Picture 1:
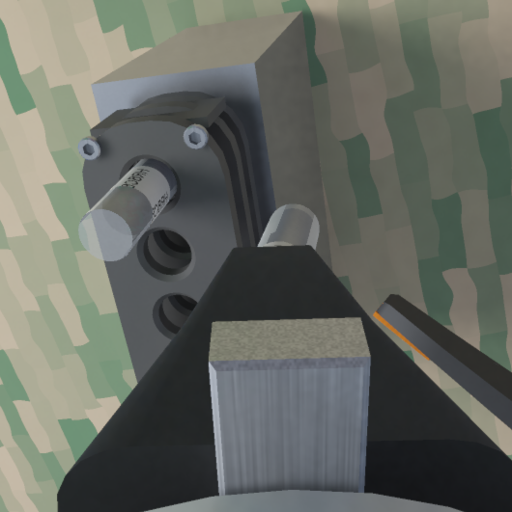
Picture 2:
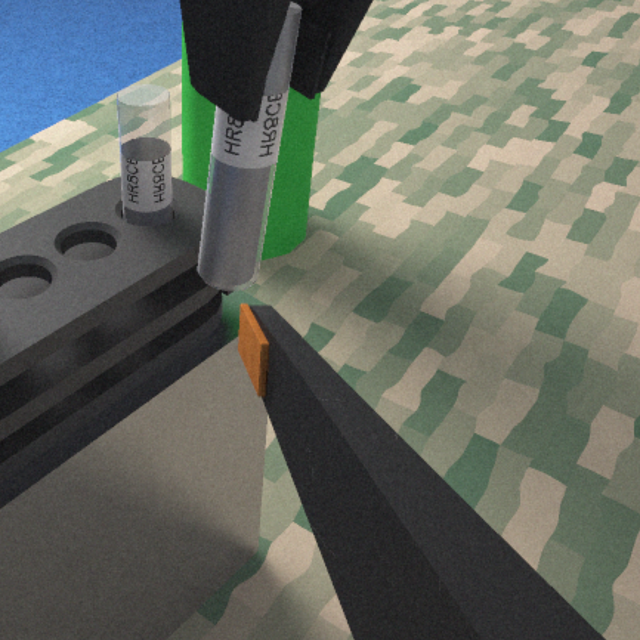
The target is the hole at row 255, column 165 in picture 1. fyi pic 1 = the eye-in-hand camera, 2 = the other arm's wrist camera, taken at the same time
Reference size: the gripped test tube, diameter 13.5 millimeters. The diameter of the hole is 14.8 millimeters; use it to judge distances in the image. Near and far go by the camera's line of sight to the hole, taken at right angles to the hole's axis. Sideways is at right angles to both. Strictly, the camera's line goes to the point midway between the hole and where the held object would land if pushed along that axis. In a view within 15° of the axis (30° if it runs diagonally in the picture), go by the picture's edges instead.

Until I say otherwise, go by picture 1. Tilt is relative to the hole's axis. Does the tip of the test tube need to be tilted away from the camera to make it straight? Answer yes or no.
no
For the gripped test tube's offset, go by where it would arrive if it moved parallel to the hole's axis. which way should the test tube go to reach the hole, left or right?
left
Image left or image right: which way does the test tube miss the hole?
Image right
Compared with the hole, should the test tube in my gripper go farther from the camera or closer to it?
It should go farther from the camera.
